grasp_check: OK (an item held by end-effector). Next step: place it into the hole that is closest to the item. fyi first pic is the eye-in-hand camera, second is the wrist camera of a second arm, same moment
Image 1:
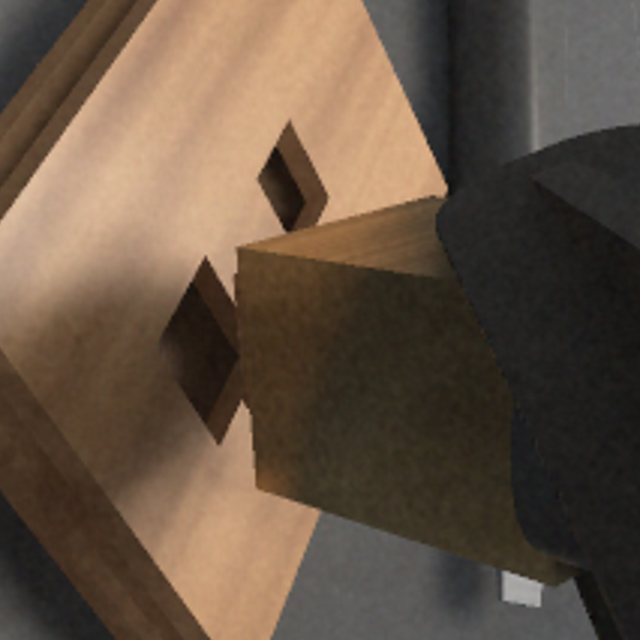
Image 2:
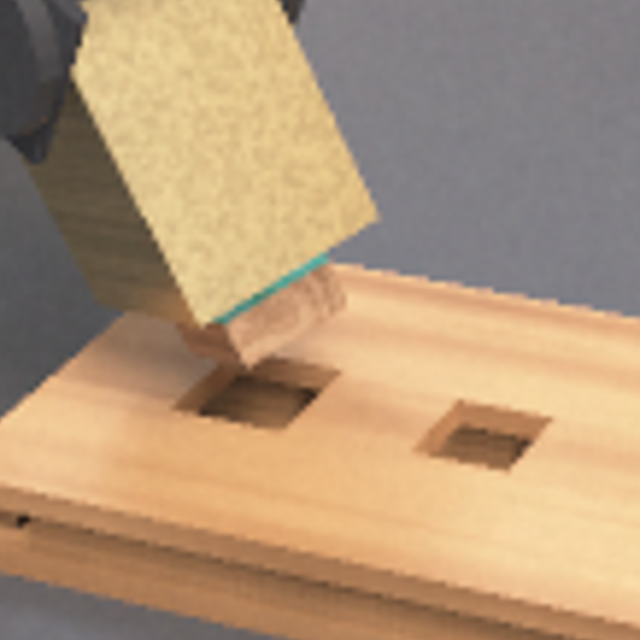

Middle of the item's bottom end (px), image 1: x=286, y=324
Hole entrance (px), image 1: x=212, y=350
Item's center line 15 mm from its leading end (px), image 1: x=406, y=349
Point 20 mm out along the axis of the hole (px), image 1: x=400, y=325
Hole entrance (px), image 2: x=258, y=389
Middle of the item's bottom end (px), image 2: x=270, y=331
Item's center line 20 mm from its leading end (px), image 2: x=181, y=152
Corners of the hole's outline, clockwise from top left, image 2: x=169, y=409, x=234, y=348, x=344, y=370, x=282, y=433
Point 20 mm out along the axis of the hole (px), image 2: x=233, y=213
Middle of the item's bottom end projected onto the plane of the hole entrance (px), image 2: x=279, y=394
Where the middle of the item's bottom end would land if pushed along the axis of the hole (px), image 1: x=221, y=333
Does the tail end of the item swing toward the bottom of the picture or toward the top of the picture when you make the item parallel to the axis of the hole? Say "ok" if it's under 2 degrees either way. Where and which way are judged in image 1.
Up
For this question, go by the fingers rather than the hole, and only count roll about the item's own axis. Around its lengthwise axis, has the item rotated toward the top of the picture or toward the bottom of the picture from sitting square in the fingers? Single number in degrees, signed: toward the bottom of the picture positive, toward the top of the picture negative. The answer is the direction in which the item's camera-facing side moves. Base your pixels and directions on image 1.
-15.6
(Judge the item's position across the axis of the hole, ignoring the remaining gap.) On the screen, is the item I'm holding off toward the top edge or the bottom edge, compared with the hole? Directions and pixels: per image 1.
top
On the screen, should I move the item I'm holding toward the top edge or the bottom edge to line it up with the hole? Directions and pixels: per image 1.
bottom
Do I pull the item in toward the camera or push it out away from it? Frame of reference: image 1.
Pull it in toward the camera, 2.0 mm.
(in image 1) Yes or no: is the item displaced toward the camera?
No
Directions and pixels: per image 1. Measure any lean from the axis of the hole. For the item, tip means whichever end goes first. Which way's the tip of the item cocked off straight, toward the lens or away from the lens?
Away
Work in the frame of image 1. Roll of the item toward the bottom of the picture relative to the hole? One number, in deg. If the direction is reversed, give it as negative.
-28.6
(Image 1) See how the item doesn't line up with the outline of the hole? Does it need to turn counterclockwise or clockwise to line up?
counterclockwise
